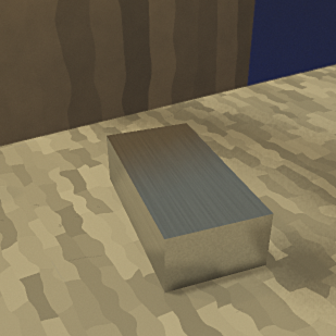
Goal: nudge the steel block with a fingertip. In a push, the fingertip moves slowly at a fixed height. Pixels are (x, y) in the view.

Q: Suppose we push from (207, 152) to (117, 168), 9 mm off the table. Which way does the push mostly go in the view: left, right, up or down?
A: left

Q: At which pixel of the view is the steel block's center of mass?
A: (177, 193)

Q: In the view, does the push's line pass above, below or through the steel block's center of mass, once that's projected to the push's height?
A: Above it

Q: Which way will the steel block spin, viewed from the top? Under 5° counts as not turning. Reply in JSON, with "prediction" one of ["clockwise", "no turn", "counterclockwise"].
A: {"prediction": "counterclockwise"}
